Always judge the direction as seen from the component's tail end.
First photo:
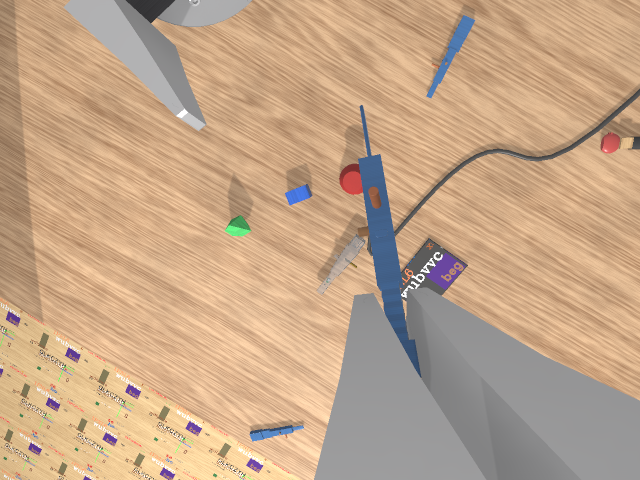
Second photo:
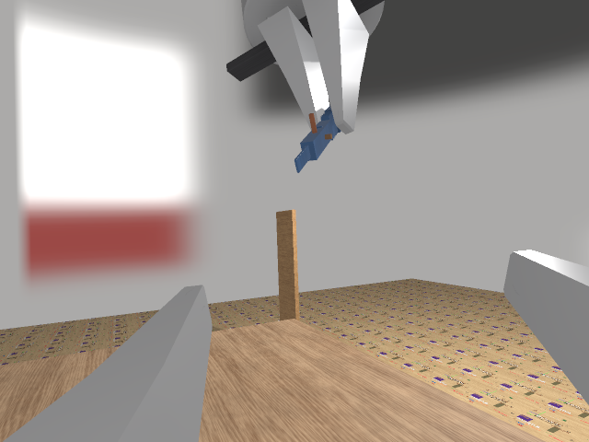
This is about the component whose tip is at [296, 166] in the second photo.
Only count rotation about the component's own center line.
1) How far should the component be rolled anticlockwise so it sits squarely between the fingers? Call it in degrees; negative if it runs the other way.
-14
